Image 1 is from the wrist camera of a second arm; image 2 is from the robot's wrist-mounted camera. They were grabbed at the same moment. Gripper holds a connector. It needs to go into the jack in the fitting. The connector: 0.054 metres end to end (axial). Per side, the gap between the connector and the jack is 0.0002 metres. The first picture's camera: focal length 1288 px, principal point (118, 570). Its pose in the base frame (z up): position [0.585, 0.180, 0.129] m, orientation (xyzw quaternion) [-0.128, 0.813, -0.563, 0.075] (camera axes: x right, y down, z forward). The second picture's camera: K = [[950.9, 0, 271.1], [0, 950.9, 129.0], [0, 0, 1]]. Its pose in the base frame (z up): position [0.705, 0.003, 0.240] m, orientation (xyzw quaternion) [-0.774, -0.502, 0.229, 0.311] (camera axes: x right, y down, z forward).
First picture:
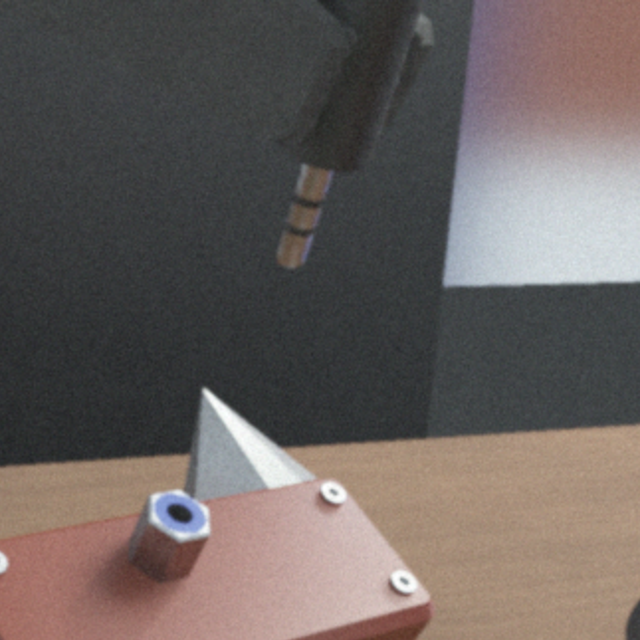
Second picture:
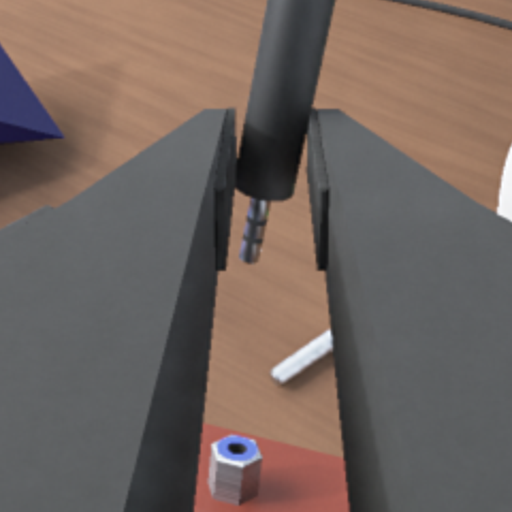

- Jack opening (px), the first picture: (179, 513)
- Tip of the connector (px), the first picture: (287, 261)
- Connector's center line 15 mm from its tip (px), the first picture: (326, 137)
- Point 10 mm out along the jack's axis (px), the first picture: (206, 458)
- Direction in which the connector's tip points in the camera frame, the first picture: [-0.17, 0.69, 0.71]
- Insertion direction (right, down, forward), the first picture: [-0.30, 0.66, 0.69]
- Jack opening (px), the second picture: (237, 448)
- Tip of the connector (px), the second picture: (248, 260)
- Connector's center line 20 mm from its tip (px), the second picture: (270, 154)
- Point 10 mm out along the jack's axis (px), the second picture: (242, 400)
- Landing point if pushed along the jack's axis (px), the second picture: (228, 454)
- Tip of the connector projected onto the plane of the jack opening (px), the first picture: (176, 499)

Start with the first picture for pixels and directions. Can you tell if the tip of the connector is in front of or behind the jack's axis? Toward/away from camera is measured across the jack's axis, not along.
Behind

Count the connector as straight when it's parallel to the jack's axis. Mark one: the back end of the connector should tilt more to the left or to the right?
right

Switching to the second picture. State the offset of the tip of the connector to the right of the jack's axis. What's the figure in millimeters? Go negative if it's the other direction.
-1
